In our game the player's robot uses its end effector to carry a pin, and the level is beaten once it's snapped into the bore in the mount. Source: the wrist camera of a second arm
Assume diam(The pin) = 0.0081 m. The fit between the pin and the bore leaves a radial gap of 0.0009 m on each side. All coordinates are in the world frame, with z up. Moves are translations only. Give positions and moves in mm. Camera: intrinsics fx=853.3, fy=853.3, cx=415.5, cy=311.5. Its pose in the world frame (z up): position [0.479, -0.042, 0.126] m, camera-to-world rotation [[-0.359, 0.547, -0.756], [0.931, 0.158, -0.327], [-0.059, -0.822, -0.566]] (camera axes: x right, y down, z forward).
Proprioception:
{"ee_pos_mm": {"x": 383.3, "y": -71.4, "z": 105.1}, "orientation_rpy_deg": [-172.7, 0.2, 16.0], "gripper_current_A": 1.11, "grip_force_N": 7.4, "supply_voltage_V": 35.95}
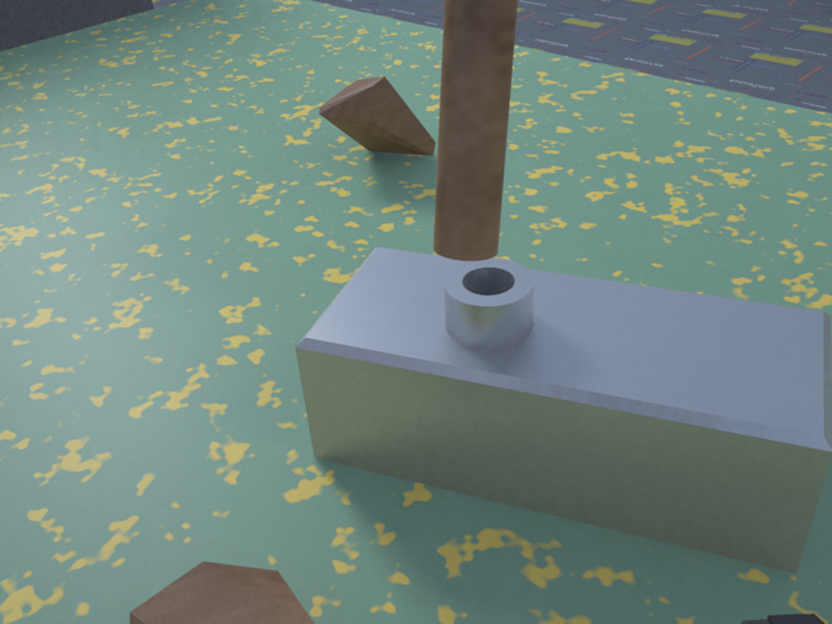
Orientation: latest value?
[-172.7, 0.2, 16.0]

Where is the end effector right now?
{"x": 383.3, "y": -71.4, "z": 105.1}
